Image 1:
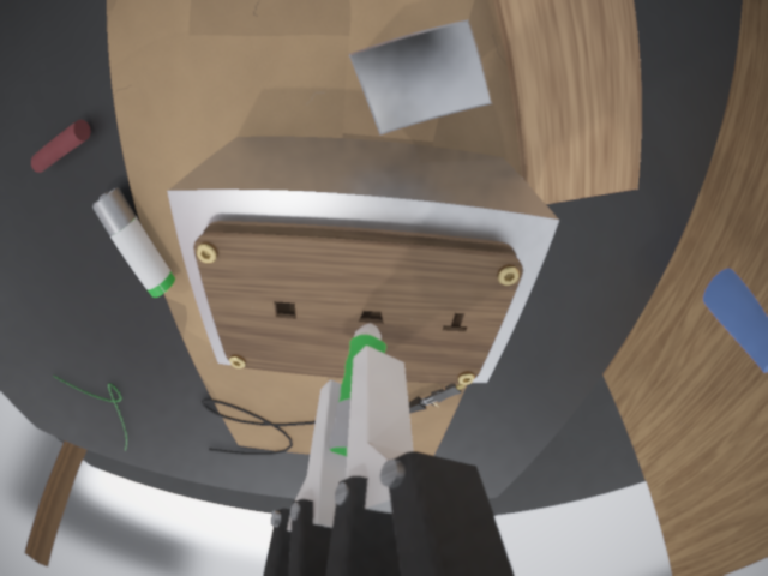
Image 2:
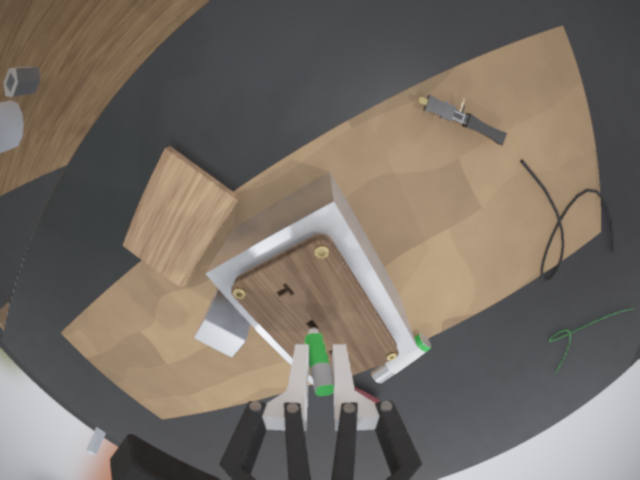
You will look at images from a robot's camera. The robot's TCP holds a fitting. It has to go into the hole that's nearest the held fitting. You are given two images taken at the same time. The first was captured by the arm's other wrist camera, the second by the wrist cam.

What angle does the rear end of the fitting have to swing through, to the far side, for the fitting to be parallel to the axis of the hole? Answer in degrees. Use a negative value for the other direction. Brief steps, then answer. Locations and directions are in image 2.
Tip at [311, 330]
30 mm back along its center line: [321, 374]
If it were straight, that would be at [310, 374]
The difference has a component of 0.4 px to the far side
At about 1.21 px/mm, that's 0.4 / 1.21 = 0.3 mm
Its rear end leans asin(0.3 / 30) = 1° that way, so its tip points to the near side
Final answer: -1

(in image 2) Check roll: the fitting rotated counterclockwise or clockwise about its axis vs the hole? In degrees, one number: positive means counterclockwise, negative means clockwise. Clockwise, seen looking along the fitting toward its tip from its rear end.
-37

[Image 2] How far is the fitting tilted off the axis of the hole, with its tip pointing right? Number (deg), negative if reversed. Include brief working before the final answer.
Tip at [311, 330]
30 mm back along its center line: [321, 374]
If it were straight, that would be at [310, 374]
The difference has a component of 11.3 px right
At about 2.12 px/mm, that's 11.3 / 2.12 = 5.3 mm
Its rear end leans asin(5.3 / 30) = 10° that way, so its tip points left
Final answer: -10

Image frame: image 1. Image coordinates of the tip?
[371, 326]

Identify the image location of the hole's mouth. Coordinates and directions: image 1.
[371, 317]

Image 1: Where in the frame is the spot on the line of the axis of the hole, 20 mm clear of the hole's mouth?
[369, 367]

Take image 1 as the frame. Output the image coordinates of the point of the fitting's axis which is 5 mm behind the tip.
[368, 340]

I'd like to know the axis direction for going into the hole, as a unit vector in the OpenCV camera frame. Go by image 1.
[0.00, -0.63, 0.78]

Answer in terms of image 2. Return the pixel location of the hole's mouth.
[311, 325]

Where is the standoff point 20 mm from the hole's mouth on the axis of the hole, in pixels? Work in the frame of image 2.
[310, 352]

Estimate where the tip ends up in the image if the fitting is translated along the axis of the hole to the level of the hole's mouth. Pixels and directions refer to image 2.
[311, 325]

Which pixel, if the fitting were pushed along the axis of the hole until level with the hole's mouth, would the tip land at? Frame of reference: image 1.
[371, 317]
